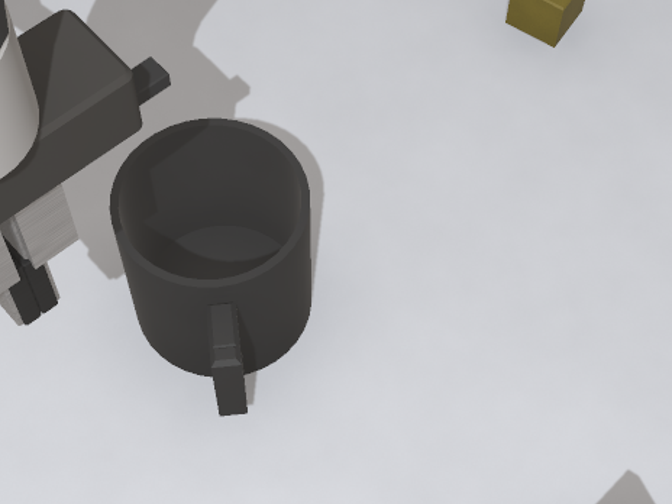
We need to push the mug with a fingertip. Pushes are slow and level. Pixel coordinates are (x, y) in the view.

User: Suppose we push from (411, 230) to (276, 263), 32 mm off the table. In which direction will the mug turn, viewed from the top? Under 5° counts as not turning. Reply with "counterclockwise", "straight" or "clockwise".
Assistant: straight
